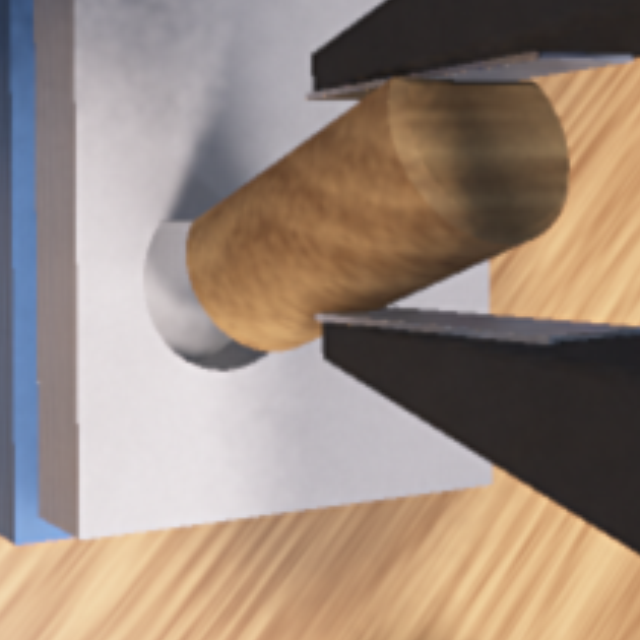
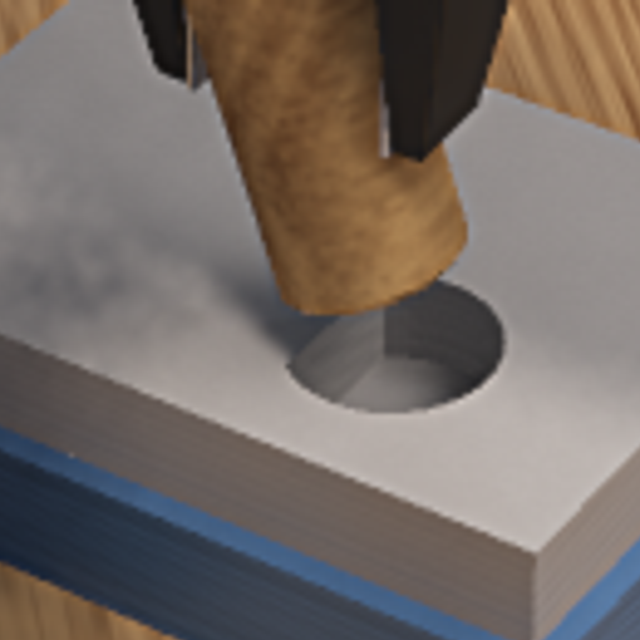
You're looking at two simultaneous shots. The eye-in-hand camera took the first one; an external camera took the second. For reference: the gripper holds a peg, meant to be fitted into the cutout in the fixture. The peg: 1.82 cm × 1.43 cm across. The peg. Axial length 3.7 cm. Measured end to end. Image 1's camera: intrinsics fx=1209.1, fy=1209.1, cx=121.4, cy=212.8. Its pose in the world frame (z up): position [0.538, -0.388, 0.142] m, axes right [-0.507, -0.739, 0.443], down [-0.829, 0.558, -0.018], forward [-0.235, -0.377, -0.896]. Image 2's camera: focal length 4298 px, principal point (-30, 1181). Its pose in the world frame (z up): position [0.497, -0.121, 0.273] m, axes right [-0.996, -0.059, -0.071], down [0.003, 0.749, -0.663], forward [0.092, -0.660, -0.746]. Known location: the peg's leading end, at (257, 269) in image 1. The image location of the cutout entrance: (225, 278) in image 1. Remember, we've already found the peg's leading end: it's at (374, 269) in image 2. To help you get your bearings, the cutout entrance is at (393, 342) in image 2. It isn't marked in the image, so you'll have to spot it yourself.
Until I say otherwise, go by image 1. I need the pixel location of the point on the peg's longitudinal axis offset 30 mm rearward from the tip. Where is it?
(438, 163)
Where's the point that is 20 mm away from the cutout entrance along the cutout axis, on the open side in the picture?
(332, 284)
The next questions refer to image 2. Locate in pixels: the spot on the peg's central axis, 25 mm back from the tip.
(296, 19)
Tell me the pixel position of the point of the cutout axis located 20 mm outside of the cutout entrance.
(393, 161)
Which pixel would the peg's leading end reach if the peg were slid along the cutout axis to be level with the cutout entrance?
(374, 345)
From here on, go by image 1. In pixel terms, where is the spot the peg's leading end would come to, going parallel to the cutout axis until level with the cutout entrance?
(215, 268)
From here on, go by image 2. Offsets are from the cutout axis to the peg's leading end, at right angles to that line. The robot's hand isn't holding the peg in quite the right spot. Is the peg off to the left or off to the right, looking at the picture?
It's off to the left.
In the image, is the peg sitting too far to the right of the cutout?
No
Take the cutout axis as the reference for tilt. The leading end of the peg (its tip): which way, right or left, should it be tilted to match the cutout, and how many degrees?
Left, 15.8°
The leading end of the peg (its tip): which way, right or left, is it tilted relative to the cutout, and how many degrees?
Right, 15.8°
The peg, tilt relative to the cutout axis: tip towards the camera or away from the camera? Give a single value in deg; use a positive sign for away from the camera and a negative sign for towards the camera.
-10.4
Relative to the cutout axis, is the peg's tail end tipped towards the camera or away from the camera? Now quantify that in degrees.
Away, 10.4°
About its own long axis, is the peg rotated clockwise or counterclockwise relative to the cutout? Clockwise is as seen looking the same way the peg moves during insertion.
Counterclockwise
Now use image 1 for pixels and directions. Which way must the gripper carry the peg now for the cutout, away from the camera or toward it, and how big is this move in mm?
Away from the camera, 1.3 mm.
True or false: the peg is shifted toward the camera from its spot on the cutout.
True
